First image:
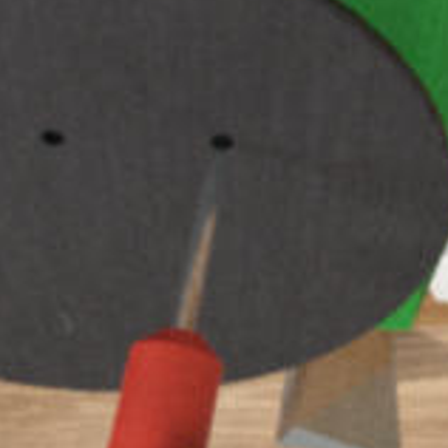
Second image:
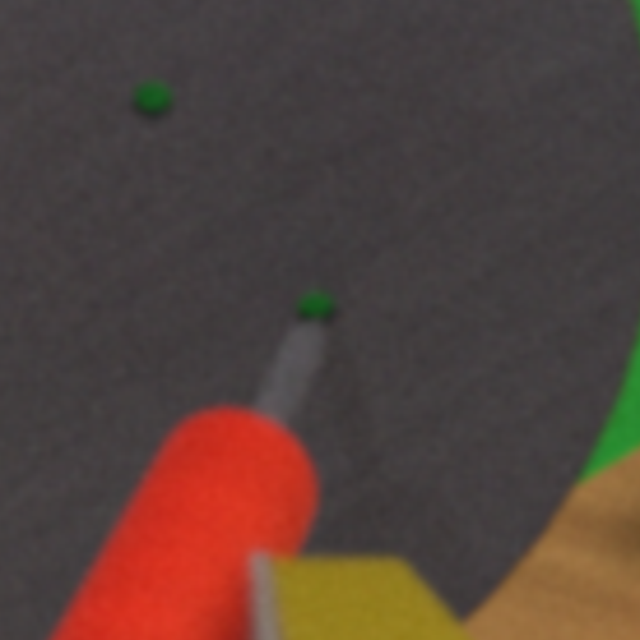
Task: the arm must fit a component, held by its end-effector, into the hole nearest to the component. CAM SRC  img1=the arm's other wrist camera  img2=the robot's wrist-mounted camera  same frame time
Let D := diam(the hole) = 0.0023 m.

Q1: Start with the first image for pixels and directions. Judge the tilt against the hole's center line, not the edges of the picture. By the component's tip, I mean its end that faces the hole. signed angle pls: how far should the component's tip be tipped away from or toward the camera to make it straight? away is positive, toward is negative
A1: +11°
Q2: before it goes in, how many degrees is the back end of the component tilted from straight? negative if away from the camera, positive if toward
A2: -11°
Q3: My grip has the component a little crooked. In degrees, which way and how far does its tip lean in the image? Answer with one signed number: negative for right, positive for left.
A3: -8°
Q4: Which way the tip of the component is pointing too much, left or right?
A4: It points too much to the right.
